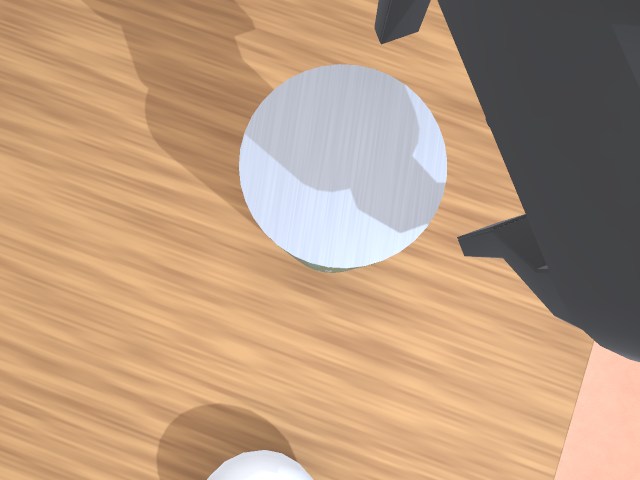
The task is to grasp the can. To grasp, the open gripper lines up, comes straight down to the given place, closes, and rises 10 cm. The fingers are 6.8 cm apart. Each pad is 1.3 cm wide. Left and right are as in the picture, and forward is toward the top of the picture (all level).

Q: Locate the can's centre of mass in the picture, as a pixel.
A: [335, 200]
